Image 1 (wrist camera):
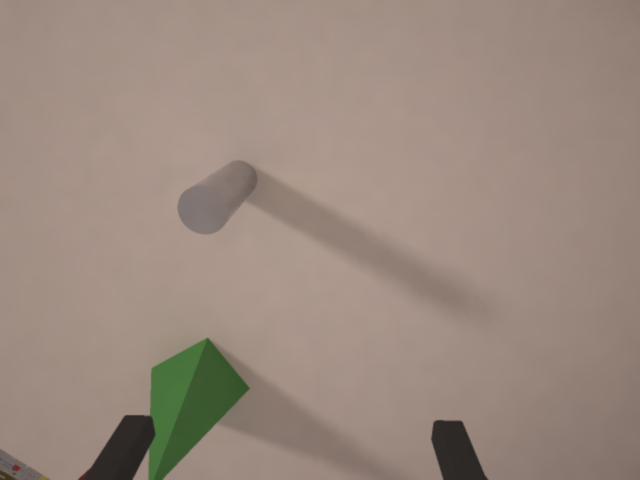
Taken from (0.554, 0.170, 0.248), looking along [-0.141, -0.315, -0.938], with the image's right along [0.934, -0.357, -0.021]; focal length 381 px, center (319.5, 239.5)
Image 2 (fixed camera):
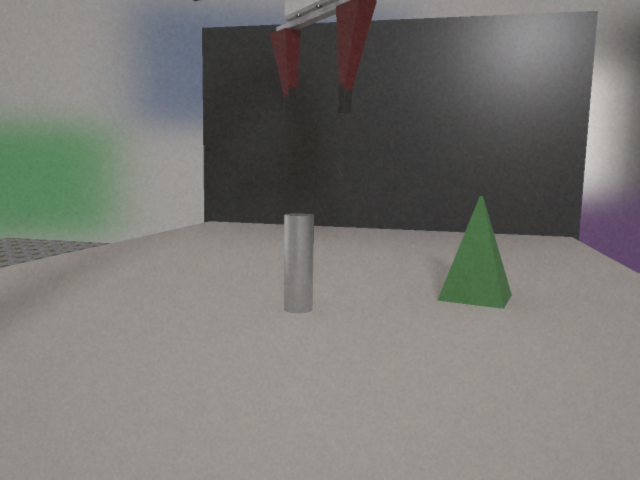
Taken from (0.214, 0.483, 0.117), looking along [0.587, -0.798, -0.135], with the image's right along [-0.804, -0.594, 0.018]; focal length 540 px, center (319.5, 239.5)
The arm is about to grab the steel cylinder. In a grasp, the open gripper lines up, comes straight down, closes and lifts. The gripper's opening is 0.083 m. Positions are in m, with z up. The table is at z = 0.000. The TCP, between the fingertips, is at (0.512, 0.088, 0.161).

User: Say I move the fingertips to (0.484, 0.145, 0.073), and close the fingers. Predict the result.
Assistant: It's held firmly, and lifts cleanly.

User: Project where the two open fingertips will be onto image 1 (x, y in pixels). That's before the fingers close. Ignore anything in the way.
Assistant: (122, 207) and (294, 208)

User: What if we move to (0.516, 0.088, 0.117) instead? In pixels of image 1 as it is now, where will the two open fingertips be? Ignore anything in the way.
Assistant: (208, 335) and (413, 337)

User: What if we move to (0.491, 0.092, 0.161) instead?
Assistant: (87, 432) and (359, 437)

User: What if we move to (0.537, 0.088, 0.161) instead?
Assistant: (230, 402) and (517, 407)

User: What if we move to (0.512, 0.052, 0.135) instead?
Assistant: (226, 438) and (438, 442)

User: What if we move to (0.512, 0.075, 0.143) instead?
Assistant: (194, 409) and (427, 413)

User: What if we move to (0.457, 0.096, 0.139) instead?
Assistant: (38, 399) and (263, 403)
